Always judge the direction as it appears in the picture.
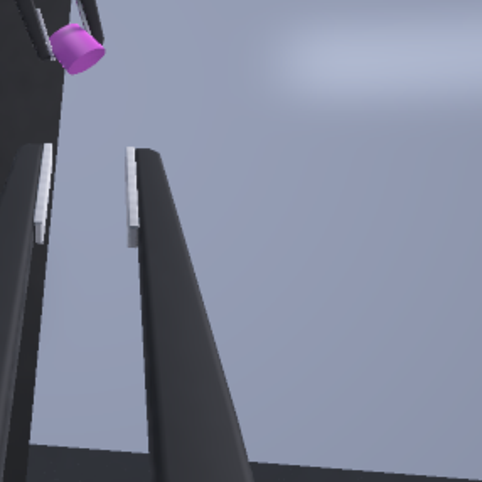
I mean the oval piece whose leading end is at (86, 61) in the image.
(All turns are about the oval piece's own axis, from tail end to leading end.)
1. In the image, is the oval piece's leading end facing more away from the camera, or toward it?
Toward

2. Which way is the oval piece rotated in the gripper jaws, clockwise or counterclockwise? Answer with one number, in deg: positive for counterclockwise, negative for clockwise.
16
